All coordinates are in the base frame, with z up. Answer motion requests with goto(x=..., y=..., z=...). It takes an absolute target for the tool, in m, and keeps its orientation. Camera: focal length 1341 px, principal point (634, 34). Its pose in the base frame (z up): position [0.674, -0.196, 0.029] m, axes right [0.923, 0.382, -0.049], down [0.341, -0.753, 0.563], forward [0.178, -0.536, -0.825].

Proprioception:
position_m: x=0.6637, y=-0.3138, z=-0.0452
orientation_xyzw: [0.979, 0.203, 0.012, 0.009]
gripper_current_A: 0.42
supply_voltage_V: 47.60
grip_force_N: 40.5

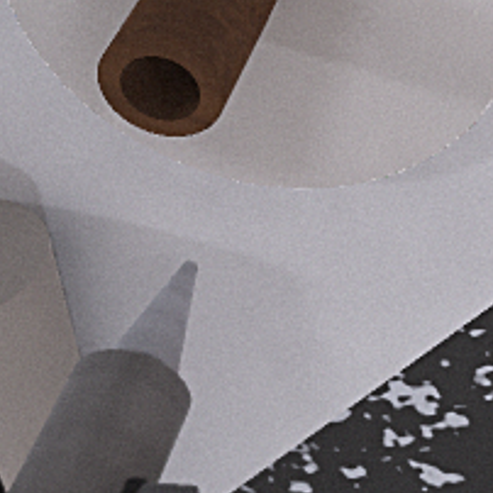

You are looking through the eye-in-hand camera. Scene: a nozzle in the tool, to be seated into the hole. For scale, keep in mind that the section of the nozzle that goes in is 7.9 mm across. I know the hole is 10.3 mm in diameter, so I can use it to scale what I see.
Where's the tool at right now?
x=0.6637, y=-0.3138, z=-0.0452
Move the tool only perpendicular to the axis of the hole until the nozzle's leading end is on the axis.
goto(x=0.6507, y=-0.3176, z=-0.0452)
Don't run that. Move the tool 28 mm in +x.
goto(x=0.6917, y=-0.3138, z=-0.0452)
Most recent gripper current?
0.42 A
